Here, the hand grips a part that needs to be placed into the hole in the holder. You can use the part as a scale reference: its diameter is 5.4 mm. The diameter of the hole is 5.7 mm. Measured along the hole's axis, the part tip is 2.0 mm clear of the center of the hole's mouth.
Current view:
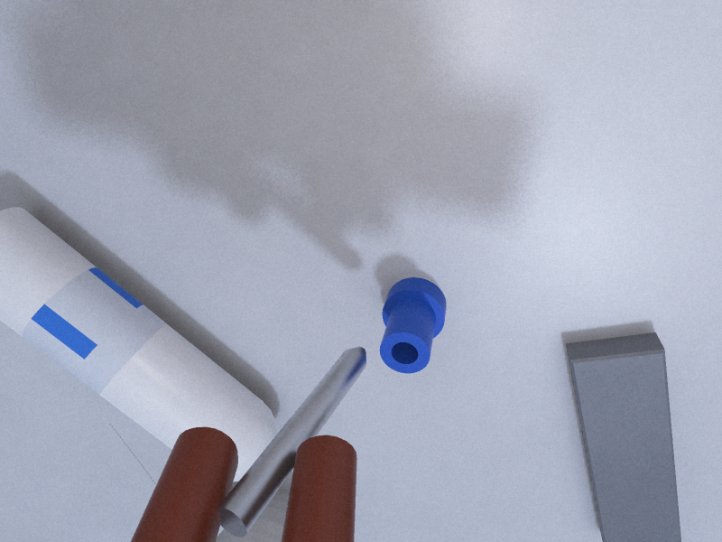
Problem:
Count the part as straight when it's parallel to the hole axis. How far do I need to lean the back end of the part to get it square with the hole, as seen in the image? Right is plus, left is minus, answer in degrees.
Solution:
12°
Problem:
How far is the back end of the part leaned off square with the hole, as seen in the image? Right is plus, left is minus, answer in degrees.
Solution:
-12°
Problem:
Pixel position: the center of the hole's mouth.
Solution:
(404, 353)
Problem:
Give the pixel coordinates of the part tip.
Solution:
(360, 351)
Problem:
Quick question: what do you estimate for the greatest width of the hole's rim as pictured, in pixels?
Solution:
27 px
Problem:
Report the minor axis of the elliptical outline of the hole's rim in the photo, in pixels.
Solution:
21 px
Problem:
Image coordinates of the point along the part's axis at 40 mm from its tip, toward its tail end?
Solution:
(241, 508)
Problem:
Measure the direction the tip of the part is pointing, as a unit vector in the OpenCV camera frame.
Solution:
[0.42, -0.42, 0.80]
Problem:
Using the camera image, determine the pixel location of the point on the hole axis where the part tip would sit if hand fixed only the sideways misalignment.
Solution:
(403, 359)
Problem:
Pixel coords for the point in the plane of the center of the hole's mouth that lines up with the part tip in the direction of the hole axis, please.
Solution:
(363, 345)
